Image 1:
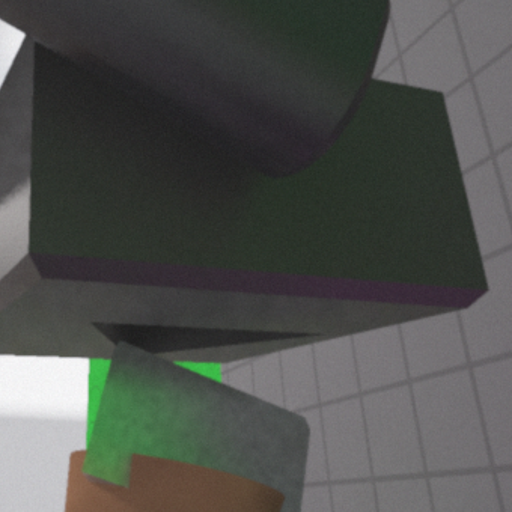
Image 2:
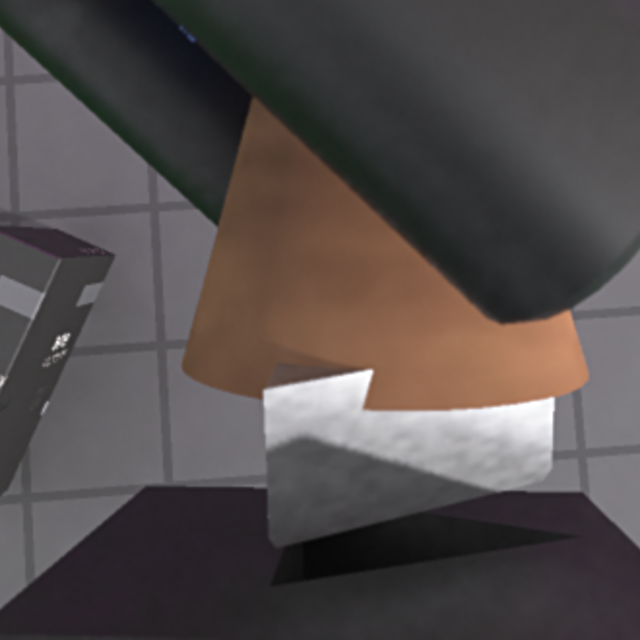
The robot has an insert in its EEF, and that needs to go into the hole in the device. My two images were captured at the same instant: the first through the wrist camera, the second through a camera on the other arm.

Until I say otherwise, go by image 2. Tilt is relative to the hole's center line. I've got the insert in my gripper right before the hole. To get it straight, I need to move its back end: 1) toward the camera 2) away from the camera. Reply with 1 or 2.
2
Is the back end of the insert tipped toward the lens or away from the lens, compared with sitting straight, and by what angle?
Toward the lens, 17°
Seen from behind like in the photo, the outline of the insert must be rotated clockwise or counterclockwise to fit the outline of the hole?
counterclockwise
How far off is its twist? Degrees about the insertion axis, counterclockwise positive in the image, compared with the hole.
-5
